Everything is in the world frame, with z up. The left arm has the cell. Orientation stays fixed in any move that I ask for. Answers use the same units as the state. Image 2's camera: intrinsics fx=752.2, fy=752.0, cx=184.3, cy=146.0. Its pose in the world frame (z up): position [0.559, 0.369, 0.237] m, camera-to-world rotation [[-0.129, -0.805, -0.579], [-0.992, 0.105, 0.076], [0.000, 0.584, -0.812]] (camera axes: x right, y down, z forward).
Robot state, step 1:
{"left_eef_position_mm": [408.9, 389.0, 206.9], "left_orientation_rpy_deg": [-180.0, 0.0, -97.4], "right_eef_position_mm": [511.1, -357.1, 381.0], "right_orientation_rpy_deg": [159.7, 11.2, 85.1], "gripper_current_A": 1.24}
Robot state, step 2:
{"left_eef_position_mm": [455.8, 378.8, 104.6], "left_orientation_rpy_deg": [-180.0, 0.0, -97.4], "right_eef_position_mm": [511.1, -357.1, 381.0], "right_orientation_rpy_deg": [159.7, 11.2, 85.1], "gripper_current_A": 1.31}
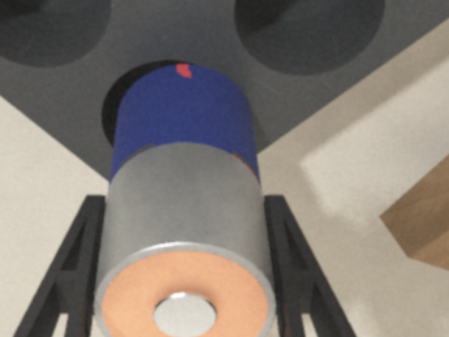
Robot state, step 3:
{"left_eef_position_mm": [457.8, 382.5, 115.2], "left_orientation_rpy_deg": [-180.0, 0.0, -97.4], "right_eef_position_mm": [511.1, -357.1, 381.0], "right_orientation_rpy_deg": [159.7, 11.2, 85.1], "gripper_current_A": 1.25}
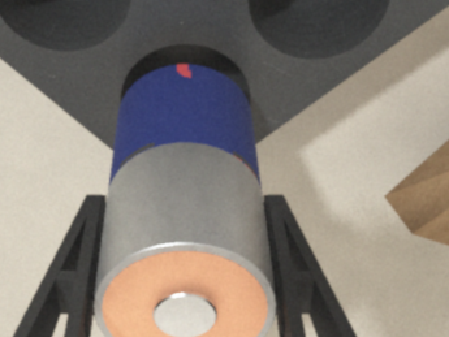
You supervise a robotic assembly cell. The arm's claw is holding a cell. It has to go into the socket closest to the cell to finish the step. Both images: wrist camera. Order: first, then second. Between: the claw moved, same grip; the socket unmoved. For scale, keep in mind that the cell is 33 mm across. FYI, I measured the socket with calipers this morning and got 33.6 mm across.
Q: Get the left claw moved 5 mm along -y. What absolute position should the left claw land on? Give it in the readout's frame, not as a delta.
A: [457.8, 377.5, 115.2]
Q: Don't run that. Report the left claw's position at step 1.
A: [408.9, 389.0, 206.9]
